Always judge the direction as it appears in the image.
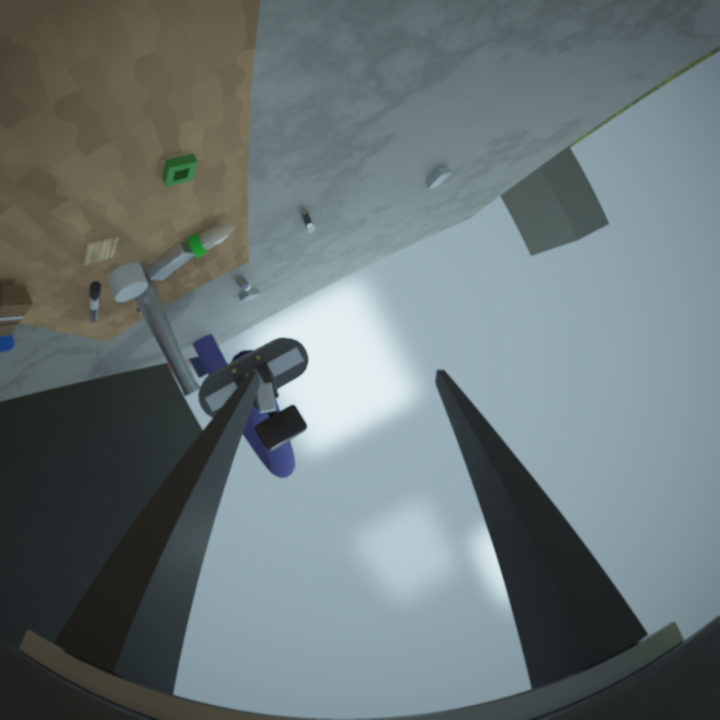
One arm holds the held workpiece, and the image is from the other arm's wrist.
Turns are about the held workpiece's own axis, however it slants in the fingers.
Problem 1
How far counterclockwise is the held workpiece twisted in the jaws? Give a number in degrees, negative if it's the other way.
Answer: -20
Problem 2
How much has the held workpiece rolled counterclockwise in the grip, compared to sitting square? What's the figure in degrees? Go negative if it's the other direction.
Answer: -20
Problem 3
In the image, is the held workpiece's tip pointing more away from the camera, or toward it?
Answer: Toward
